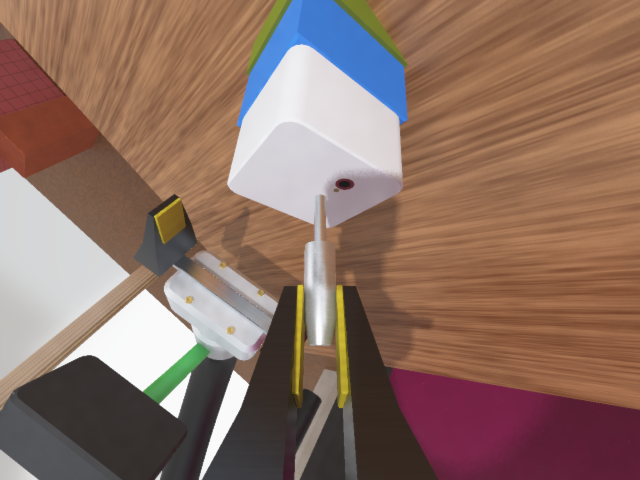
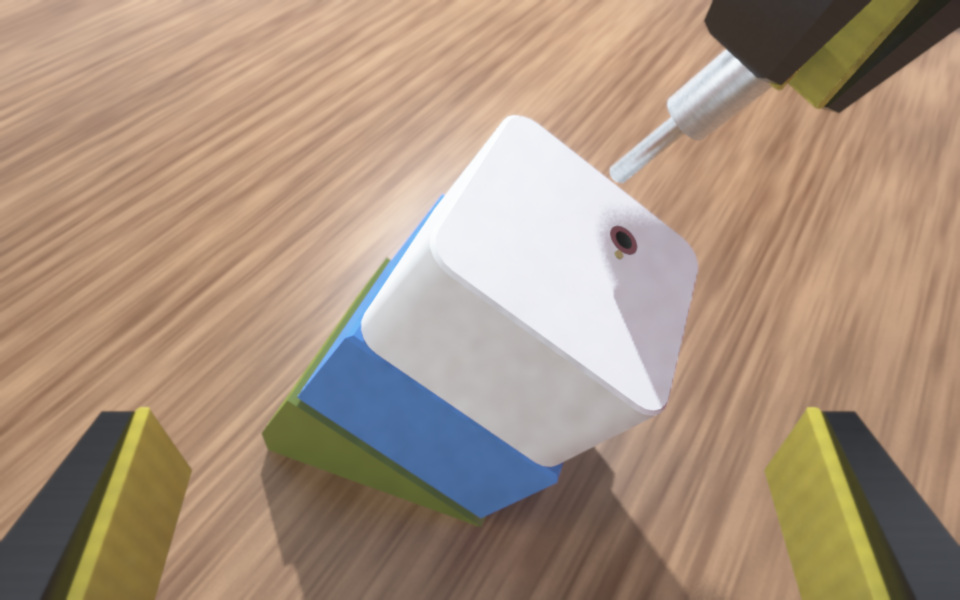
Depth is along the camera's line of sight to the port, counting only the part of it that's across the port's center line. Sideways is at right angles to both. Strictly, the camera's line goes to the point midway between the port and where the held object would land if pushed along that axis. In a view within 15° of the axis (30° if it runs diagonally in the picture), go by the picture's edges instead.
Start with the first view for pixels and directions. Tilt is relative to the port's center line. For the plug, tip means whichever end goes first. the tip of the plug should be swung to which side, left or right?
right

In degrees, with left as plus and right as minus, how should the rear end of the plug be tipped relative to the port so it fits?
+4.1°

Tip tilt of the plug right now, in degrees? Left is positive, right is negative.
+4.1°

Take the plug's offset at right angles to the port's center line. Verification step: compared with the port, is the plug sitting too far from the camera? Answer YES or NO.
NO

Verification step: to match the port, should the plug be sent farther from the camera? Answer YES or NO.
YES

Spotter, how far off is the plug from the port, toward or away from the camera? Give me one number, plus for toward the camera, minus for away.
+7.1 mm

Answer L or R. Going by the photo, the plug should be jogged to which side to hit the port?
R

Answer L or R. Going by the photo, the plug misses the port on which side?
L

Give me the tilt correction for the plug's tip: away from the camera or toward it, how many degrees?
Away from the camera, 1.7°

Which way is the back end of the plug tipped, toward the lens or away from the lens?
Away from the lens
